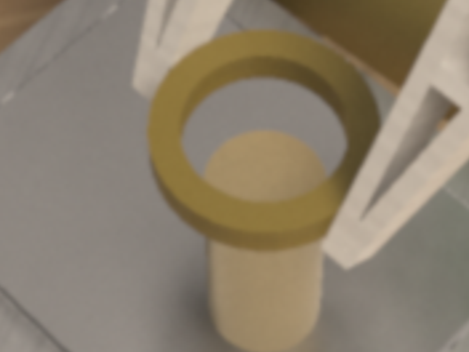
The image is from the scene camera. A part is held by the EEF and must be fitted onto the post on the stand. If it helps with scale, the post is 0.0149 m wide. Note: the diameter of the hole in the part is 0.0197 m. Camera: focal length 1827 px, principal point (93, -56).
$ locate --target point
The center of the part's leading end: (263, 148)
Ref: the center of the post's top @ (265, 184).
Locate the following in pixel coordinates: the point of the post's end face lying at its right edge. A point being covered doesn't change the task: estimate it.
(328, 186)
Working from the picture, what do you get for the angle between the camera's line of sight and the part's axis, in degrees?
29.7
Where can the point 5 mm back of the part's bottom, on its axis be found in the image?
(263, 127)
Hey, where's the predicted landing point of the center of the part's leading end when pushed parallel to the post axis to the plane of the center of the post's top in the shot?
(263, 156)
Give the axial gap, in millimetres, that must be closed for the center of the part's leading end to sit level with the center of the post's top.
1.8 mm
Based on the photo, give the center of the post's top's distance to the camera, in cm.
22.0 cm
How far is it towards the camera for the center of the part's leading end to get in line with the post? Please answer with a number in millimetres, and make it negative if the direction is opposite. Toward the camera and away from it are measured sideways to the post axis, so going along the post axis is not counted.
3.8
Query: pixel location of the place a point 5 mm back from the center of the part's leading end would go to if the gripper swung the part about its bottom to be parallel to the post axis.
(263, 127)
